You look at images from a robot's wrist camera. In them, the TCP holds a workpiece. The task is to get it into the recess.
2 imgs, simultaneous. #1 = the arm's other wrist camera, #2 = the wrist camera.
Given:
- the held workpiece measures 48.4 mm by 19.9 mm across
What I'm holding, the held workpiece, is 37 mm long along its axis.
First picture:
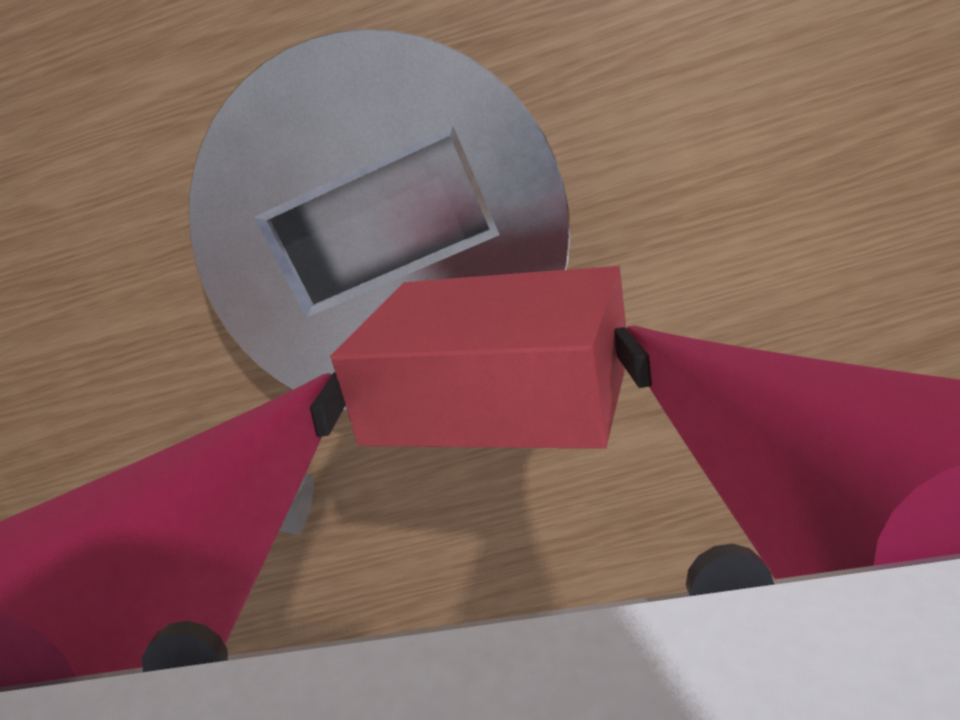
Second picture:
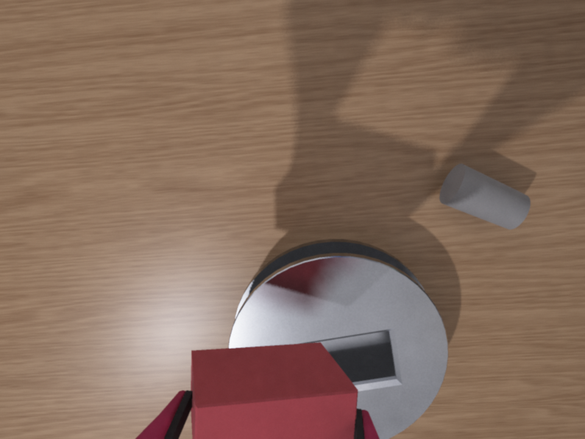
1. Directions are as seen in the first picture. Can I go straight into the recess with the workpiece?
Not yet. Swing the workpiece's back end 13° right and 10° up in the image, pivoting on its leading end. Turn it 14° counterclockwise, as seen from its back end. Shift the workpiece 37.3 mm left and 14.5 mm up in the image. Then slide it straight in.
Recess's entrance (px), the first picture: (375,226)
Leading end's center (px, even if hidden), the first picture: (514,315)
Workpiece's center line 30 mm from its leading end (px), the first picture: (474,382)
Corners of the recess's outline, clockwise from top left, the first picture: (263,221), (449,135), (489,230), (309,308)
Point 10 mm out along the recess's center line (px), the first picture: (368,231)
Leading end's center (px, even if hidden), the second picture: (257,371)
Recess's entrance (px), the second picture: (336,366)
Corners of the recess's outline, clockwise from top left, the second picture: (273,351), (390,332), (397,381), (284,398)
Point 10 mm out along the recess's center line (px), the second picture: (337,379)
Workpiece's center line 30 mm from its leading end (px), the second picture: (274,416)
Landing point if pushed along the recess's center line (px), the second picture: (264,322)
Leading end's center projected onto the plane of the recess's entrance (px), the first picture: (515,281)
